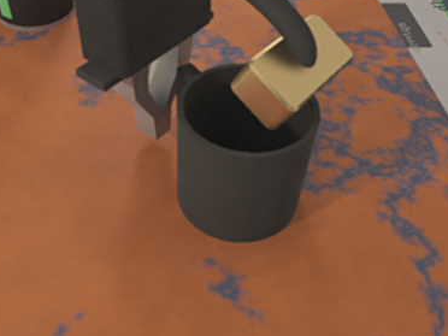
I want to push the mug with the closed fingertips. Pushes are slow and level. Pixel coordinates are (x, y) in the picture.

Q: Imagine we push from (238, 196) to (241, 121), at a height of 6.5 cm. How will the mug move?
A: It slides along with almost no turn.
